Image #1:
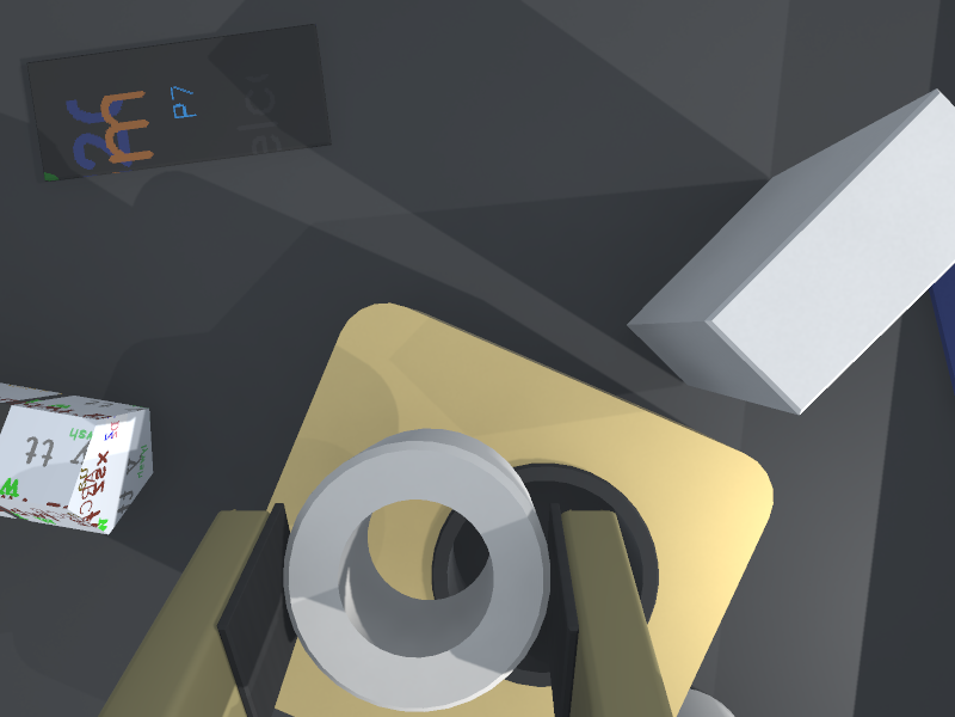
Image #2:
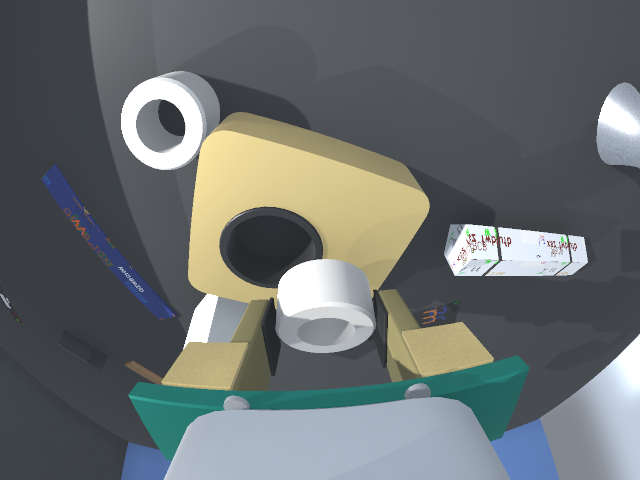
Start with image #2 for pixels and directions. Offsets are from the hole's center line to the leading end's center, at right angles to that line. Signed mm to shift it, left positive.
22 mm

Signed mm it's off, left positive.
-22 mm

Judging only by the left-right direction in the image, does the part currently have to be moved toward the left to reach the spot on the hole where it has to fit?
Yes

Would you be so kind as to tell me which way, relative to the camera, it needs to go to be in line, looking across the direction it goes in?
Toward the camera

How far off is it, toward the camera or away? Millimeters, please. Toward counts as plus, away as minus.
-9 mm

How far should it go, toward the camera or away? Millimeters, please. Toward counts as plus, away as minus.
+9 mm

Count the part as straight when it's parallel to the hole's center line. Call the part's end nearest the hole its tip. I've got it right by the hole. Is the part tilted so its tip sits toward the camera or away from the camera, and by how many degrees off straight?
Tip toward the camera, 4.5°
